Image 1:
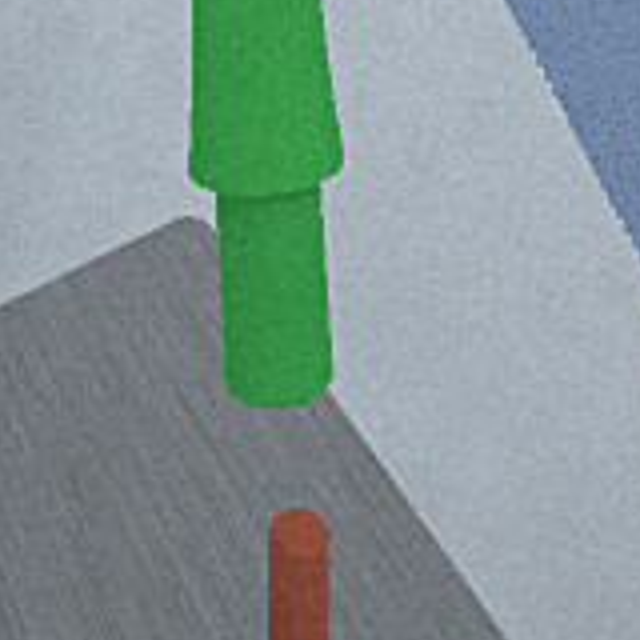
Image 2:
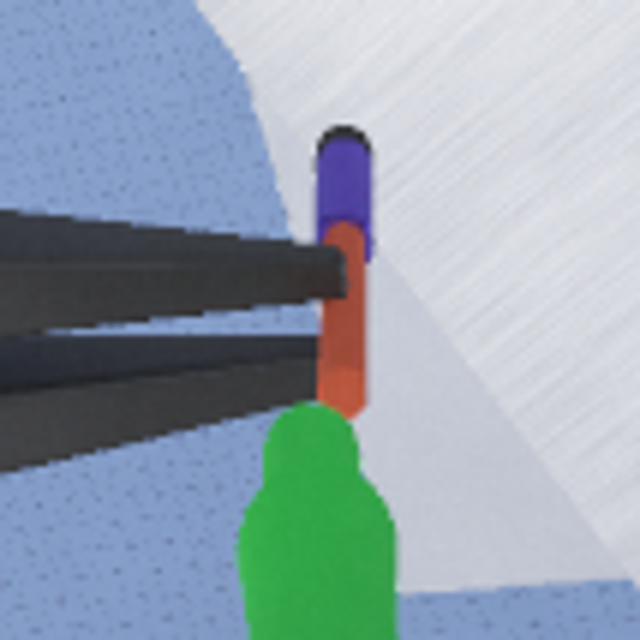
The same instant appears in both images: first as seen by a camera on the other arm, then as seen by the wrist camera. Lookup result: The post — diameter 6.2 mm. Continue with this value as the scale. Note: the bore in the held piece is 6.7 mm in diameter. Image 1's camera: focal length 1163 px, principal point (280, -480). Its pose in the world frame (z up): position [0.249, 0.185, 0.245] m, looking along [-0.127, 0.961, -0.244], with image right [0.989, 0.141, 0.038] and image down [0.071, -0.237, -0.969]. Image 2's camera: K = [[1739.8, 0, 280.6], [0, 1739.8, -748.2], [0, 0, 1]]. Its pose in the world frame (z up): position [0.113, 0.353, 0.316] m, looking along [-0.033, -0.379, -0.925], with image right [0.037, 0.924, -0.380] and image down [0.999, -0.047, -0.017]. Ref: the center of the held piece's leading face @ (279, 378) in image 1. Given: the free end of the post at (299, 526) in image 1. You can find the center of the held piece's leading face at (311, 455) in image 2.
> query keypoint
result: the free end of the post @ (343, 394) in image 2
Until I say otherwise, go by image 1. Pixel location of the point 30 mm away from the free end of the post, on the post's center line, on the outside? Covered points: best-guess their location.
(301, 211)
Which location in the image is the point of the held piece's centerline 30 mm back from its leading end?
(260, 58)
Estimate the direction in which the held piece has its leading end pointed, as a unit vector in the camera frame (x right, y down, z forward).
[0.07, 0.98, -0.18]
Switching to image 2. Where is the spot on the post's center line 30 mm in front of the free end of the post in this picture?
(342, 554)
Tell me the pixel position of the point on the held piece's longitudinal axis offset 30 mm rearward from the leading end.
(321, 610)
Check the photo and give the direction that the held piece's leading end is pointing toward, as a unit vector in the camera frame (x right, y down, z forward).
[-0.02, 0.19, 0.98]
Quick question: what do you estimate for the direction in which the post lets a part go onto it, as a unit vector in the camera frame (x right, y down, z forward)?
[0.04, 0.11, 0.99]
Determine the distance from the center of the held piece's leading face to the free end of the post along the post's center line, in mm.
15.7 mm
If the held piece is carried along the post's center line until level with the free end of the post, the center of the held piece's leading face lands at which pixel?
(313, 379)
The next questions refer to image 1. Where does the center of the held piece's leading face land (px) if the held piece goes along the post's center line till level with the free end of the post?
(278, 551)
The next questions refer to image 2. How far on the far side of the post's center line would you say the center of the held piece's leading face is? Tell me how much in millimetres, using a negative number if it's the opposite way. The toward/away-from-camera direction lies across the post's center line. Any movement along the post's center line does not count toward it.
-1.6
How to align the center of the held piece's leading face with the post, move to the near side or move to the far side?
far side
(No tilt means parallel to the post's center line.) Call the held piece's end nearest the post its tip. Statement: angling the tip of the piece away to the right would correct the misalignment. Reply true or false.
true
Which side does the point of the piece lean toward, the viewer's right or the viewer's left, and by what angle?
The viewer's left, 3°
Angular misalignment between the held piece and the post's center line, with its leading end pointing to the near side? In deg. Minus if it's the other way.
-5
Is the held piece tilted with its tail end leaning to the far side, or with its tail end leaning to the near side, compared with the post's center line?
near side
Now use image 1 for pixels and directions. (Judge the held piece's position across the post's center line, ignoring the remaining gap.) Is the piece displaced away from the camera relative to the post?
No
